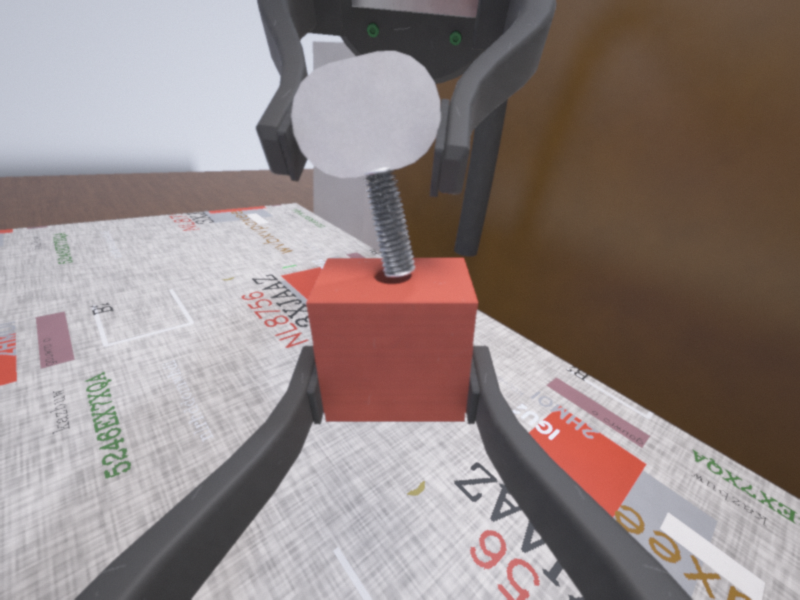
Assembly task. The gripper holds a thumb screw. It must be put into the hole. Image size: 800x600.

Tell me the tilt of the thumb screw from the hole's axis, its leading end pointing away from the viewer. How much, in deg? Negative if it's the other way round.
-9
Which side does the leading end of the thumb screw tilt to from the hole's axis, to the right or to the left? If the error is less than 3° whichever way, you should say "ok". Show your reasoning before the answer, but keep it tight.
Leading end at (400, 272)
30 mm back along its center line: (372, 143)
If it were straight, that would be at (398, 141)
The difference has a component of 26.6 px to the left
At about 4.69 px/mm, that's 26.6 / 4.69 = 5.7 mm
Its tail end leans asin(5.7 / 30) = 11° that way, so its leading end points to the right
So: Right
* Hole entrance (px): (392, 275)
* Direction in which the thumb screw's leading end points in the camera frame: [0.20, 0.91, 0.36]
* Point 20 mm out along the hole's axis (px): (390, 195)
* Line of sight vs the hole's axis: 64°
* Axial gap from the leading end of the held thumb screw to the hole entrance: 1.0 mm
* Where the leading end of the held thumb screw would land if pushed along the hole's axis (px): (400, 275)
